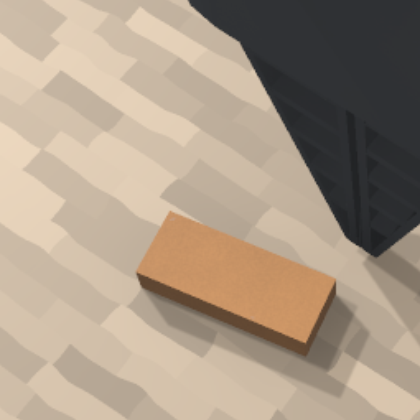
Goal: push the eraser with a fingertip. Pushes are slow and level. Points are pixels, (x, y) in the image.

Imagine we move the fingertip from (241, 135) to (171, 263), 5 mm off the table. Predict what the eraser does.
It slides, and turns counterclockwise by about 30° (seen from above).
